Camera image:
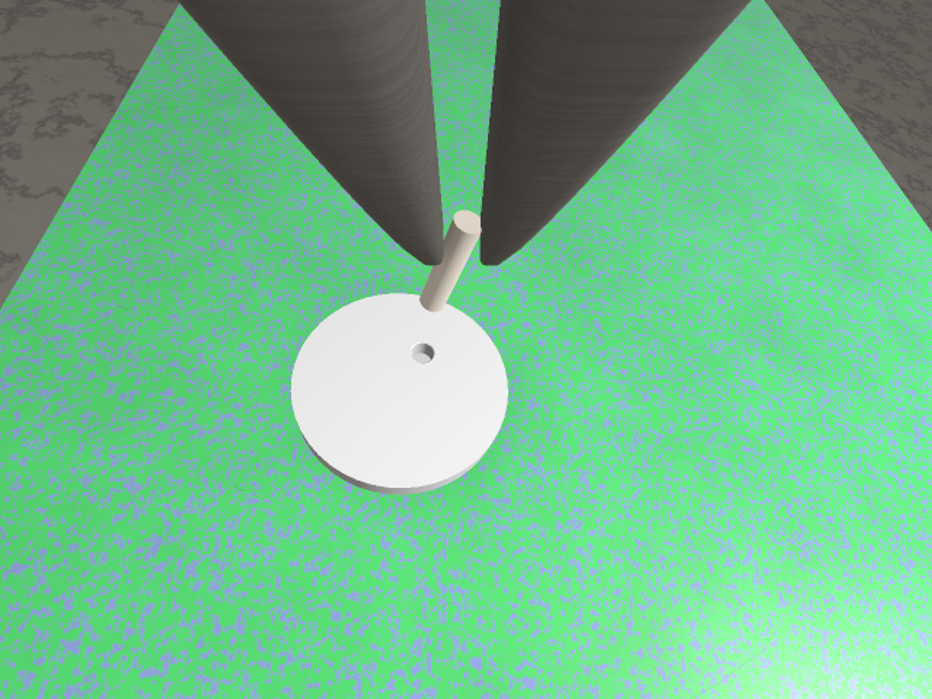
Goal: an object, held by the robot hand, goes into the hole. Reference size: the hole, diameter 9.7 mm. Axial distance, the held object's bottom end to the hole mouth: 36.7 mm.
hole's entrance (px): (422, 352)
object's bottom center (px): (432, 301)
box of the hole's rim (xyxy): [411, 342, 433, 362]
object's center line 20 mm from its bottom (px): (448, 266)
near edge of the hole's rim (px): (420, 362)
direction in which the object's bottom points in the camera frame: [-0.32, 0.49, 0.81]
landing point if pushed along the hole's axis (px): (423, 351)

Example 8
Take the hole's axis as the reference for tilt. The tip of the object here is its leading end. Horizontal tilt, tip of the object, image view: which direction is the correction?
Right

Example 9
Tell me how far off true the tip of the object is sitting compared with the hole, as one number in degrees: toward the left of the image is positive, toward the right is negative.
9°
